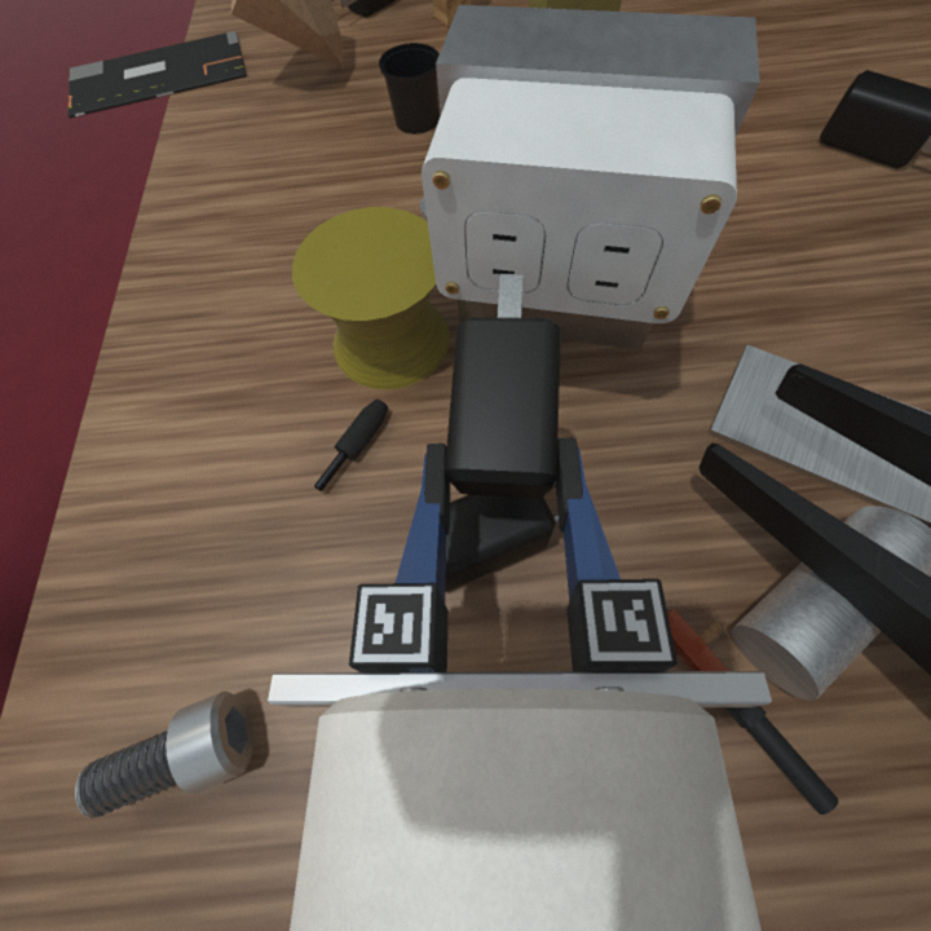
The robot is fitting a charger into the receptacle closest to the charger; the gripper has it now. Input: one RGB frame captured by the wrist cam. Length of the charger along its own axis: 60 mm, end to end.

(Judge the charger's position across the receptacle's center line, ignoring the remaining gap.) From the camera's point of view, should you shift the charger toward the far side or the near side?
The near side
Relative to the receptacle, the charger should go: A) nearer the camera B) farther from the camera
A
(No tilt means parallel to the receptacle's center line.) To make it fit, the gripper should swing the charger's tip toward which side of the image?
Right
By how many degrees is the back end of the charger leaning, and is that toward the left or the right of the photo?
8°, toward the right.
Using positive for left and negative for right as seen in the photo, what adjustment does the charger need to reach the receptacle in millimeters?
+4.3 mm
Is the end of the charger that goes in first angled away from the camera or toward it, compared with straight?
toward
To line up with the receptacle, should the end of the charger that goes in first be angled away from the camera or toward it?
away
